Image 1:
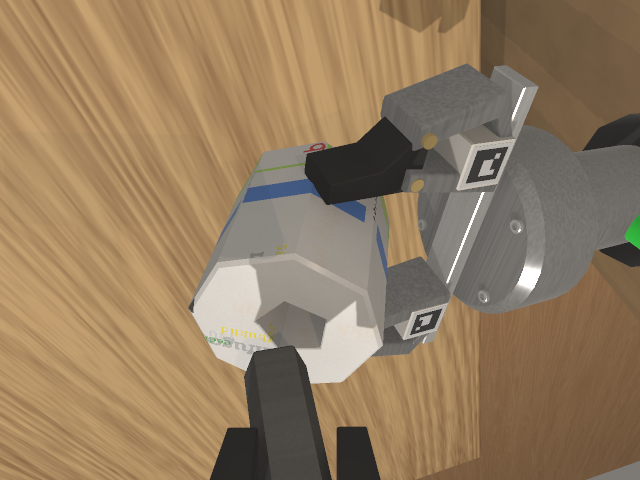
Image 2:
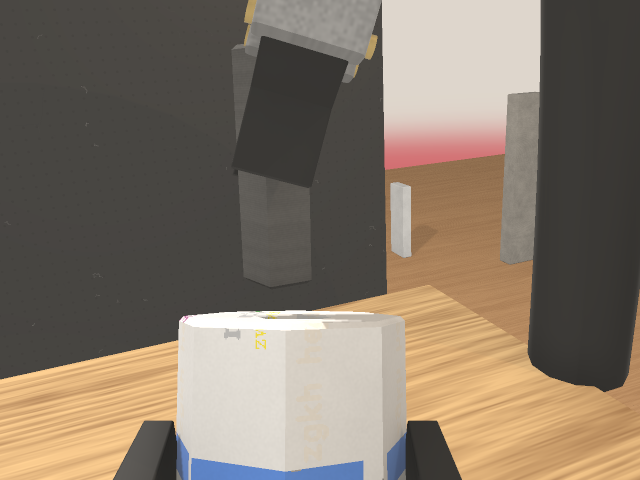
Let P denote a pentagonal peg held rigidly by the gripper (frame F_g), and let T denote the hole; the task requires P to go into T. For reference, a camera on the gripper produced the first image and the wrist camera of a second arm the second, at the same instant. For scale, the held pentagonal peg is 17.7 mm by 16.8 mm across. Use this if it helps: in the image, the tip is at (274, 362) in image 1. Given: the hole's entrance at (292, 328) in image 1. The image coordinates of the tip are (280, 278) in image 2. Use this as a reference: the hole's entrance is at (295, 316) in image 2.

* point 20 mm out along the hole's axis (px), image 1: (279, 387)
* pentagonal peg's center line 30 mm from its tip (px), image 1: (292, 467)
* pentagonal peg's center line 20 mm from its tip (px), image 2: (277, 202)
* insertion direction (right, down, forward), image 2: [0.00, 1.00, -0.09]
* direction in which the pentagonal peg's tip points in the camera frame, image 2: [0.02, 0.97, 0.25]
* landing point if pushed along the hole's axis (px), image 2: (279, 315)
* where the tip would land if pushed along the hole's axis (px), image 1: (280, 335)

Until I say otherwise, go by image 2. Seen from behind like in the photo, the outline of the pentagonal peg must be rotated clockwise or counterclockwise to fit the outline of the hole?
clockwise

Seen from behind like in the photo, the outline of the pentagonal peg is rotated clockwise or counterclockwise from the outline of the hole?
counterclockwise

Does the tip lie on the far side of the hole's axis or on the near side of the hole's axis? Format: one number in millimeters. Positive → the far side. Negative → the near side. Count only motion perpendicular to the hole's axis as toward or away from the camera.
3.4

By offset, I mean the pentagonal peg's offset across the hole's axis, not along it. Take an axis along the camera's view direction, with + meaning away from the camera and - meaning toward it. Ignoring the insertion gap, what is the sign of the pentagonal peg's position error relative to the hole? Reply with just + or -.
+

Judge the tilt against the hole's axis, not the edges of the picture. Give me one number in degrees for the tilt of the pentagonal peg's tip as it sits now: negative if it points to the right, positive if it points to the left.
-2°

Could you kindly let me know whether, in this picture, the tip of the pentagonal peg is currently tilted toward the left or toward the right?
The tip is tilted toward the right.

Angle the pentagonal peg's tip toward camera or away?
toward
